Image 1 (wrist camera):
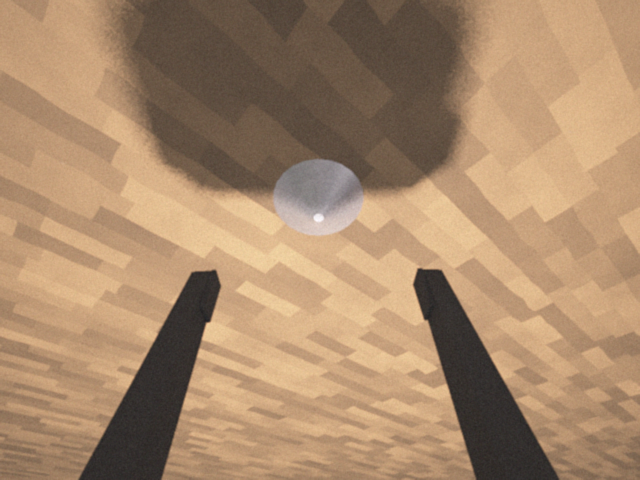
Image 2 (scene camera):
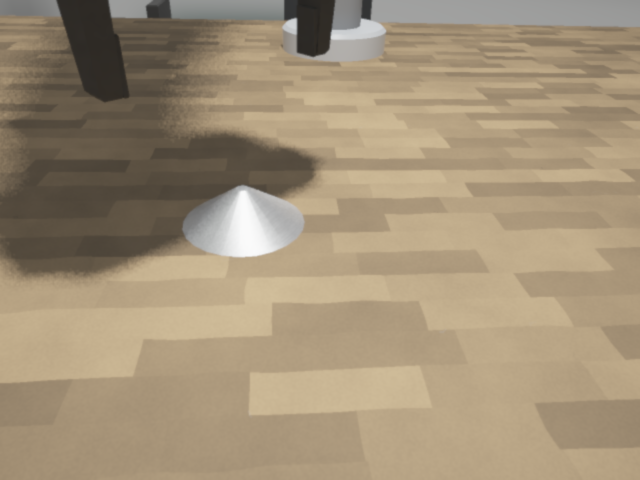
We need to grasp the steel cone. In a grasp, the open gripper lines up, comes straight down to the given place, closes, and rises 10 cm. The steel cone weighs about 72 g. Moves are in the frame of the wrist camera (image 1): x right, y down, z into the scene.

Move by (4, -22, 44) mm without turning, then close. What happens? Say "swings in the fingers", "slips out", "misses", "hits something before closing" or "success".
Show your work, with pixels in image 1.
Open fingertips: (254, 224) and (395, 223)
Their height above the table: 9 mm
Way in: clear.
The fingers overlap it by 5 mm from their tips.
They meet a corner or a slope.
That's too steep for friction to hold.
Answer: slips out

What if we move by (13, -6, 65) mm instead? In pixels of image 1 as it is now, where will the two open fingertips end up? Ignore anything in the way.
(278, 252) and (403, 251)

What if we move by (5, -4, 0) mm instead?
(233, 268) and (428, 266)
